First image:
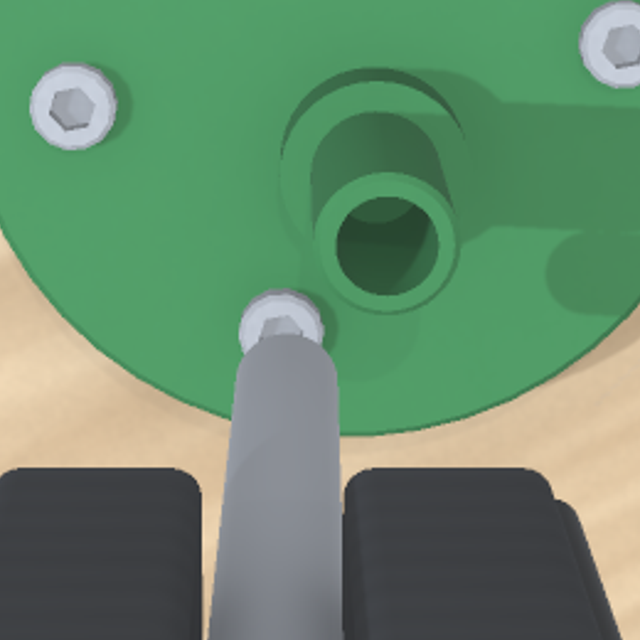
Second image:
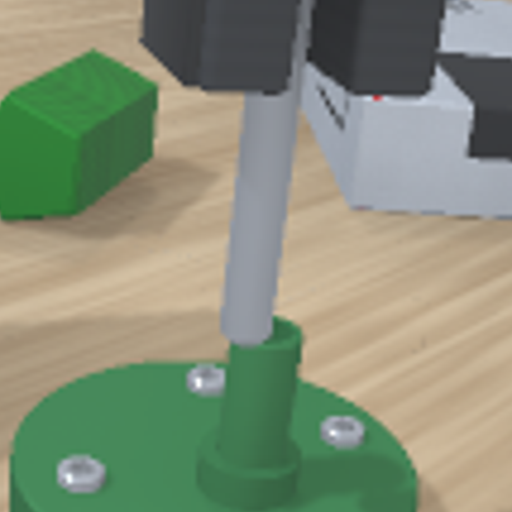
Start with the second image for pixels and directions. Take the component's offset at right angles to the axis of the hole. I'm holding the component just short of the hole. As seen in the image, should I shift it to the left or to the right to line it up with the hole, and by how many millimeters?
To the right, 2.5 mm
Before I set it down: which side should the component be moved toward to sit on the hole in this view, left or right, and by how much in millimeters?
Right, 2.5 millimeters
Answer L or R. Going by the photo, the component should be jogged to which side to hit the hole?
R
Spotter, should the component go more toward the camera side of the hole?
No
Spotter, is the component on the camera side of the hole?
Yes
